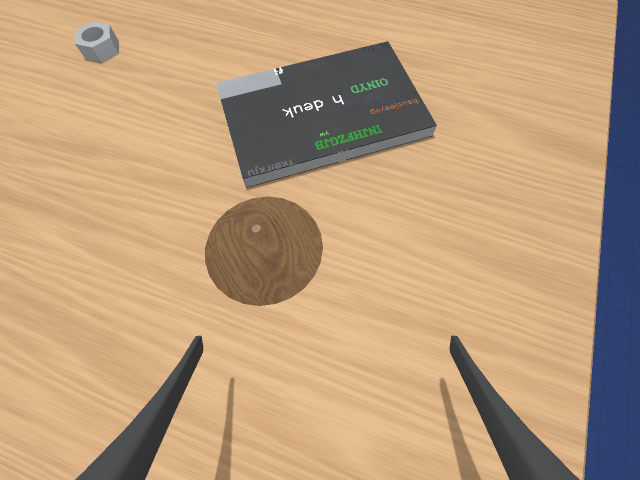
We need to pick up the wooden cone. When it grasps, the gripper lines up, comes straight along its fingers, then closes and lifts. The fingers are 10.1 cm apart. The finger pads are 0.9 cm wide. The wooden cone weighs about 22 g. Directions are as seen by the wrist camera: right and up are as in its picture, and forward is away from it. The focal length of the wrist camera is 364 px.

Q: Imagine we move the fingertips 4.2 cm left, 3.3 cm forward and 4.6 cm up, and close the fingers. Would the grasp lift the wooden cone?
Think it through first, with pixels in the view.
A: Open fingertips: (139, 232) and (341, 231)
Their height above the table: 3.6 cm
Way in: clear.
Between the pads: nothing. They close 0.9 cm short of it.
Answer: No
